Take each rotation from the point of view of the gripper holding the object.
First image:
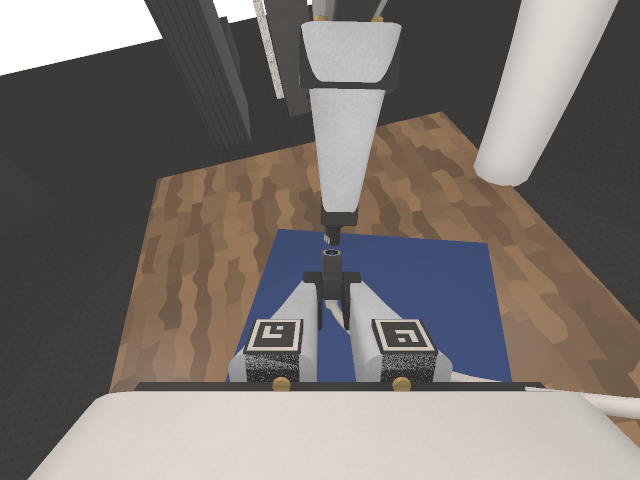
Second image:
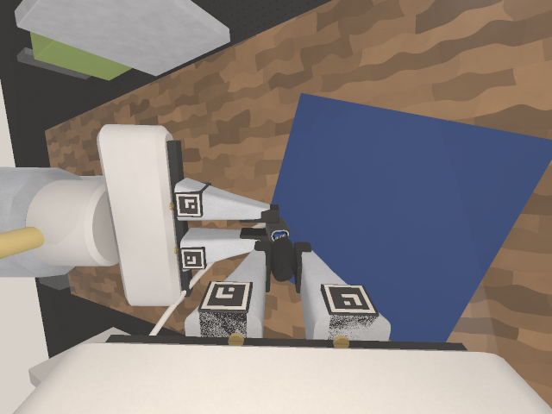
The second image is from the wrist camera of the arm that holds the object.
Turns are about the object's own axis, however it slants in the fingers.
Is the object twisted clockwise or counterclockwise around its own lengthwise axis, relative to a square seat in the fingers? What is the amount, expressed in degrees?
Counterclockwise, 22°
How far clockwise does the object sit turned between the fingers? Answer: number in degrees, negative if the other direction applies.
-22
